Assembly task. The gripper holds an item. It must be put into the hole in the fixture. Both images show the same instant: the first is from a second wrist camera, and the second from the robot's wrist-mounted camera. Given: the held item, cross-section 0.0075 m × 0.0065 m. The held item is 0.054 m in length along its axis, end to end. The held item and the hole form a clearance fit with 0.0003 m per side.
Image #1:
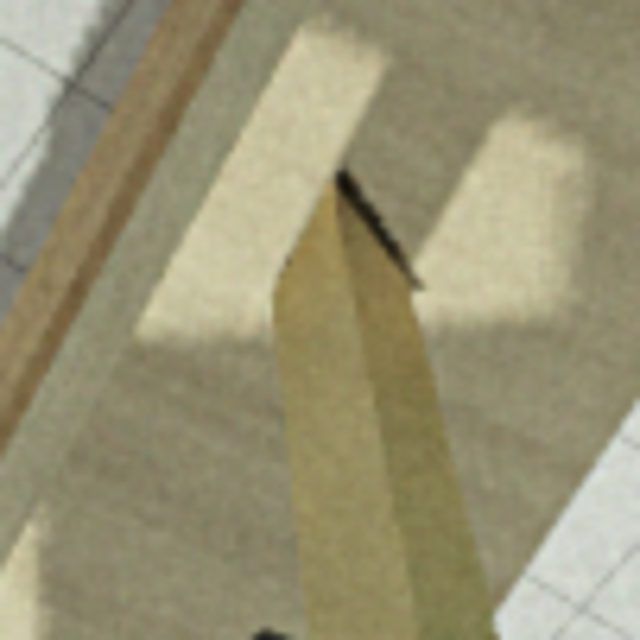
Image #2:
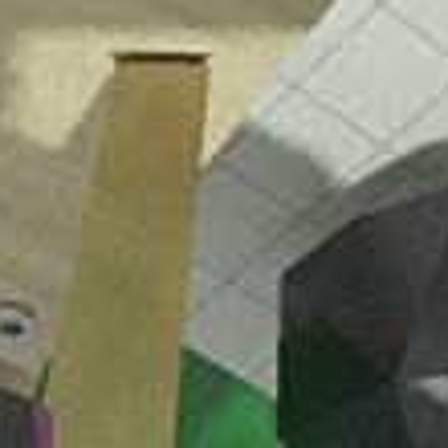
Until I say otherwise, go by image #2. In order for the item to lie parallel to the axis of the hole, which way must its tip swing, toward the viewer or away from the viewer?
toward

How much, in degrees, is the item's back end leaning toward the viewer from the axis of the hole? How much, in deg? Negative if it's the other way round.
2

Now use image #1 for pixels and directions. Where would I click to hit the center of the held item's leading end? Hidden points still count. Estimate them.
(335, 250)

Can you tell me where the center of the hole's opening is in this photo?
(347, 251)

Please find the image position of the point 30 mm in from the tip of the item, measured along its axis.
(396, 573)

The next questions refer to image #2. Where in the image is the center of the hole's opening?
(158, 78)

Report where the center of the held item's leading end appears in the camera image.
(165, 84)

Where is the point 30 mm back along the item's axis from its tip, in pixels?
(125, 341)

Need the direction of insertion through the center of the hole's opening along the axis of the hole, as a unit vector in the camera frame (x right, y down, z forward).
[0.07, -0.58, 0.81]

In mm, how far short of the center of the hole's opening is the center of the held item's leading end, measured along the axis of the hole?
0.4 mm

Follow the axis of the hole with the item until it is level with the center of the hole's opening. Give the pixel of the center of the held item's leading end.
(165, 81)

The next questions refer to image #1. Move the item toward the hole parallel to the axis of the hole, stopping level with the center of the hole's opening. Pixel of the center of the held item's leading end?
(335, 247)
